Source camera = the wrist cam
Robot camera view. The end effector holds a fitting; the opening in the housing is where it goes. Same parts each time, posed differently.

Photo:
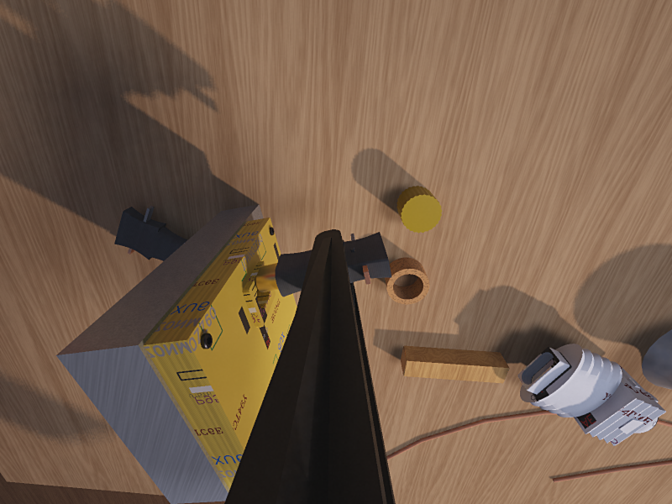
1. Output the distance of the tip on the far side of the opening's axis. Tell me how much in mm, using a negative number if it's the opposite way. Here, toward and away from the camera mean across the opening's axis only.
-2.4

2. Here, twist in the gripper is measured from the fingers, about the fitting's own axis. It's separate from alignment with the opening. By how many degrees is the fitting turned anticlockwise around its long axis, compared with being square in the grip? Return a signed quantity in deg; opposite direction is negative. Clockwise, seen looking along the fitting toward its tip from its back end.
0

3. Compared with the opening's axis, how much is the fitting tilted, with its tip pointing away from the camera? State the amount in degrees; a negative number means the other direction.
-1

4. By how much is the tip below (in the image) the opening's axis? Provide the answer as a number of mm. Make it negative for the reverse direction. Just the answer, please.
-5.3

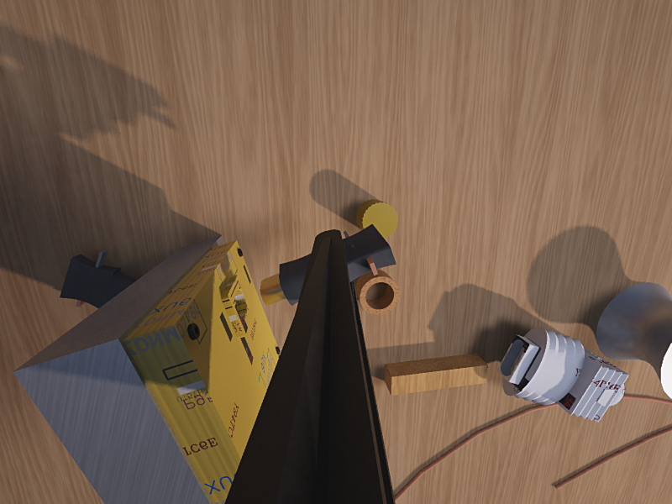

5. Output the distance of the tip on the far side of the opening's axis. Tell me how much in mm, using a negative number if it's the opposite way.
-1.4

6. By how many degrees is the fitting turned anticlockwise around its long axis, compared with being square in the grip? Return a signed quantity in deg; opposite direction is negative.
0

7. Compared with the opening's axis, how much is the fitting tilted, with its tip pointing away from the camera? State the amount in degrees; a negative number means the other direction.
5

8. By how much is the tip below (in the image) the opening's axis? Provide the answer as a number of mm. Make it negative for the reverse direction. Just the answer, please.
-1.0

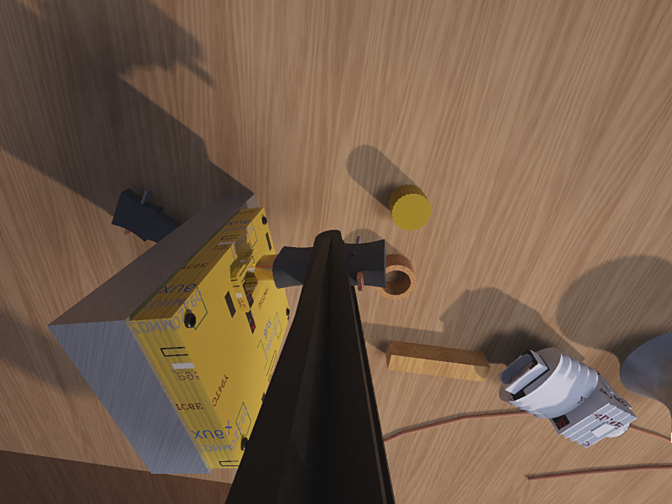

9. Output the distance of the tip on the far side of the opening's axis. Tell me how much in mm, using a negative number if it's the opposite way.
-3.1

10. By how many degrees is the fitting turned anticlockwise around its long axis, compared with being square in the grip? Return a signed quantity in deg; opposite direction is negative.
-1

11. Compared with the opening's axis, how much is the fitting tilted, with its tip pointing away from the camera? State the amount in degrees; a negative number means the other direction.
4

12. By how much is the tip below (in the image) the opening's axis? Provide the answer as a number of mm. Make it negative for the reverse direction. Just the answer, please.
-4.3

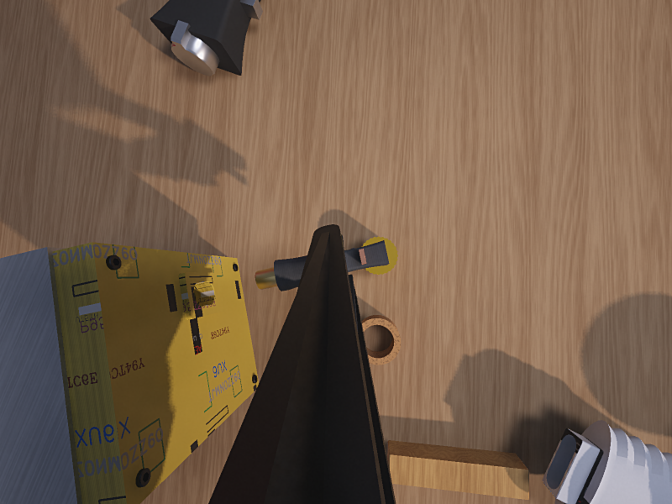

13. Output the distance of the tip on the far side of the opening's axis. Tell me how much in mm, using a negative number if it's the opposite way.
0.0

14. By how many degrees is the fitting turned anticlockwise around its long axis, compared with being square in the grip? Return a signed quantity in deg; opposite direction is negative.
-31

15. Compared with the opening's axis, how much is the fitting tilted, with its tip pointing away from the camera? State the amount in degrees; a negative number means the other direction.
0

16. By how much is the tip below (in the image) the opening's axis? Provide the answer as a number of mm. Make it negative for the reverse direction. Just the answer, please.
-0.7

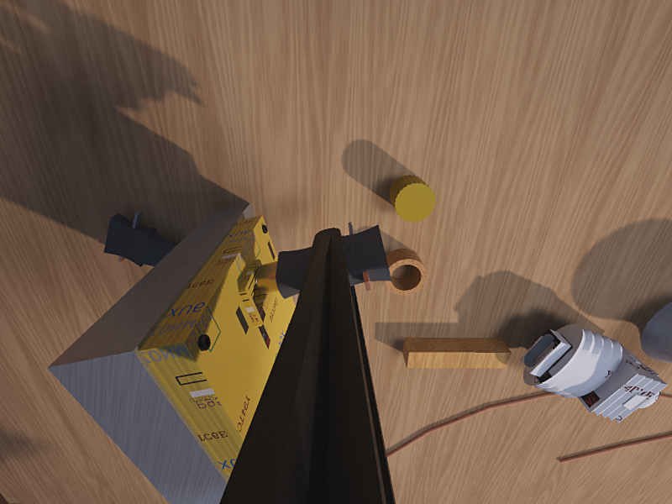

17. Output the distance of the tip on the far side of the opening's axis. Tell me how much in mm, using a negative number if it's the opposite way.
1.7

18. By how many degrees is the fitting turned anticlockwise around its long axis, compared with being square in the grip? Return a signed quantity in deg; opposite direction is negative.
16

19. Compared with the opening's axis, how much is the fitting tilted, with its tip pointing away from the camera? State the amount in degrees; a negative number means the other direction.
2

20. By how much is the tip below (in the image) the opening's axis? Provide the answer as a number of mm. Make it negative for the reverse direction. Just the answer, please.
-4.4

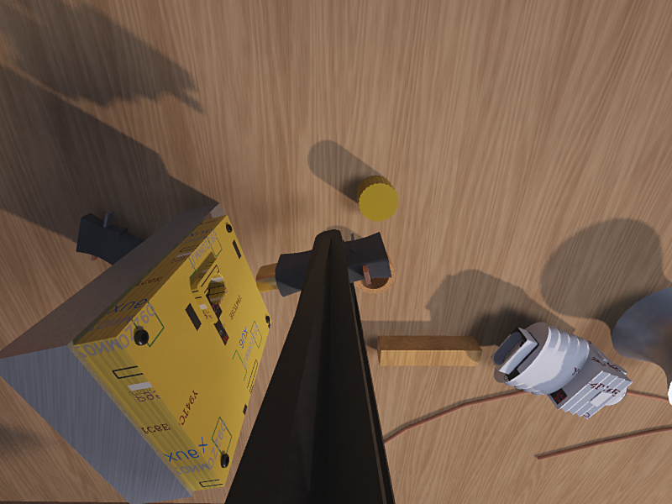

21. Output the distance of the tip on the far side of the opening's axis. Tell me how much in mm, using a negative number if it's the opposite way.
0.0

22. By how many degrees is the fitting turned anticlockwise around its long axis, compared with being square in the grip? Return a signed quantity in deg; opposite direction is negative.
0

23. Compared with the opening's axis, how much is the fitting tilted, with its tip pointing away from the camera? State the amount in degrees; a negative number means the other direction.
0

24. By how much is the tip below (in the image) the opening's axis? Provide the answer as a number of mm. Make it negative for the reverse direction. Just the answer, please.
0.0

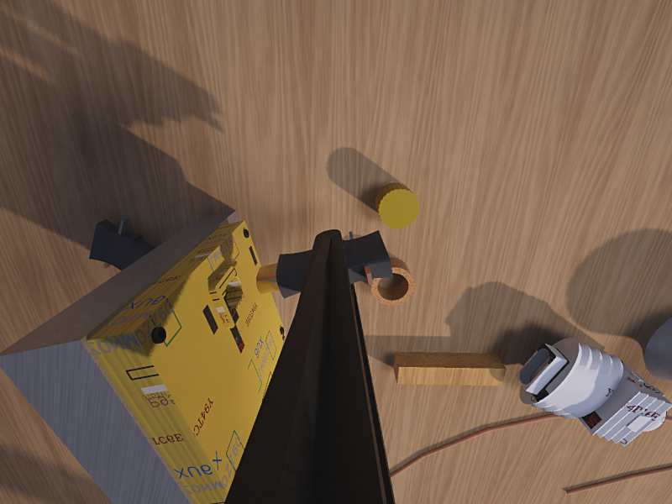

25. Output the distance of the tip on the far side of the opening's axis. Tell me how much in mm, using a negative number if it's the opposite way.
3.5

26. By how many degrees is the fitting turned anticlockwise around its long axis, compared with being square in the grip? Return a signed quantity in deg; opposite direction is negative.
3

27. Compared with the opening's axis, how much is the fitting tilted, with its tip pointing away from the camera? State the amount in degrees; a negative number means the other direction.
-2

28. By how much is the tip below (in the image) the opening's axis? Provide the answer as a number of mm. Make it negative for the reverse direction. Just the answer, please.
-2.4

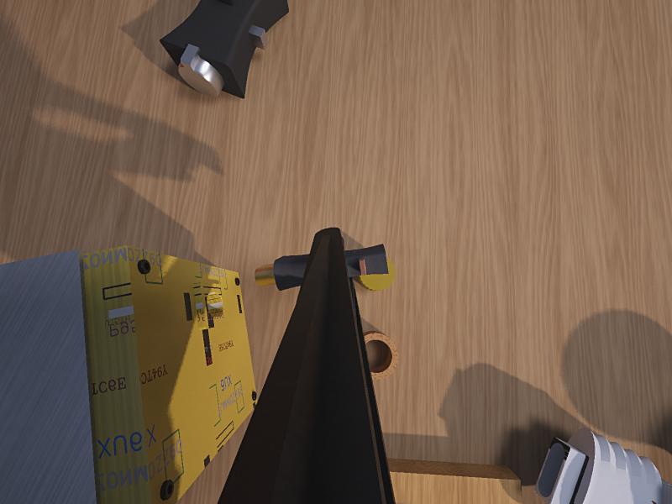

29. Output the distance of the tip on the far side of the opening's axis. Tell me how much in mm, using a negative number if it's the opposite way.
-1.7

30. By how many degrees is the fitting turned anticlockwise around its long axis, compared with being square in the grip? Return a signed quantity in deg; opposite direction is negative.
-20

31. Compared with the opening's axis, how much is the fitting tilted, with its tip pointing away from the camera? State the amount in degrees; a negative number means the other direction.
8

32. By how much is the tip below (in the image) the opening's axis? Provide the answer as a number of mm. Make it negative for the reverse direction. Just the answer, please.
-8.0
